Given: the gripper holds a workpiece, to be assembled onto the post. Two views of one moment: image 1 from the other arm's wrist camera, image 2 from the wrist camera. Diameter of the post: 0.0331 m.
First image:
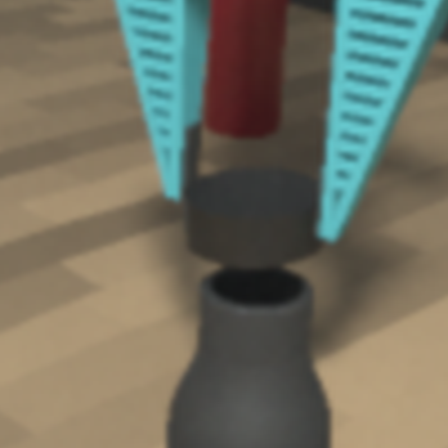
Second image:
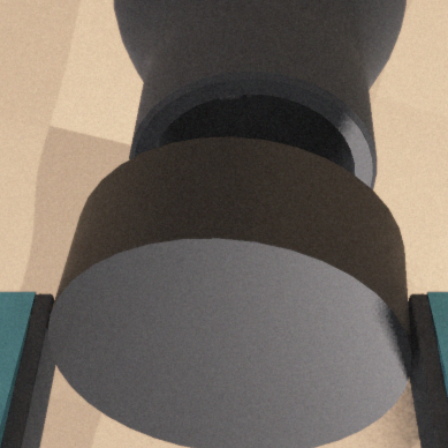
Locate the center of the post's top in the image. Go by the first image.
[257, 286]
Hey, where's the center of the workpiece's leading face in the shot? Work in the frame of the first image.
[255, 239]
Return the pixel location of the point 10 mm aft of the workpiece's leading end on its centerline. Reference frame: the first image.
[254, 207]
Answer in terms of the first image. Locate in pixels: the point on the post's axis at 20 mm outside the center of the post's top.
[260, 222]
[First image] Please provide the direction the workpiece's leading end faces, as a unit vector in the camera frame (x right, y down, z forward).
[0.00, 0.93, 0.37]
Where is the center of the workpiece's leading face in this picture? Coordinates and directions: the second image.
[239, 258]
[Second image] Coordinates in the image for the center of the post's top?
[252, 175]
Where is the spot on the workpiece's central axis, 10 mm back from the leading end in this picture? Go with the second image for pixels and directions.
[232, 325]
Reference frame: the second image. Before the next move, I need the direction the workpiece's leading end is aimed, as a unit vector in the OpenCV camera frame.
[0.08, -0.68, 0.73]
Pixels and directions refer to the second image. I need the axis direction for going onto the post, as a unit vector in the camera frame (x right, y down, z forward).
[0.03, -0.66, 0.75]
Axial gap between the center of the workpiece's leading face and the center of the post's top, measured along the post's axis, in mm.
14 mm
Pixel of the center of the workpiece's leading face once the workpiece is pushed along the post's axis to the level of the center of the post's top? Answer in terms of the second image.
[243, 177]
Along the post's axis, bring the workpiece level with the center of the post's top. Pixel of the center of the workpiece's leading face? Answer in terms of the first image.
[252, 285]
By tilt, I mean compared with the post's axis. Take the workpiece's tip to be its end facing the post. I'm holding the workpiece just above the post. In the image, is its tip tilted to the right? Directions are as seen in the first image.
Yes
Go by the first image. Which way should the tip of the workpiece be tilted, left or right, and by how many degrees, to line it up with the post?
Left, 3 degrees
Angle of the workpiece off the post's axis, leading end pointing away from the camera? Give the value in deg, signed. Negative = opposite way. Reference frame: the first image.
0
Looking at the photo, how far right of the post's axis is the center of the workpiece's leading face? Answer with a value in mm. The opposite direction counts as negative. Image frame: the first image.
-1
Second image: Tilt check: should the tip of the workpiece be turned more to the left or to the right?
left
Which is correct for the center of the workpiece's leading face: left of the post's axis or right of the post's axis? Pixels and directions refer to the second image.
Left
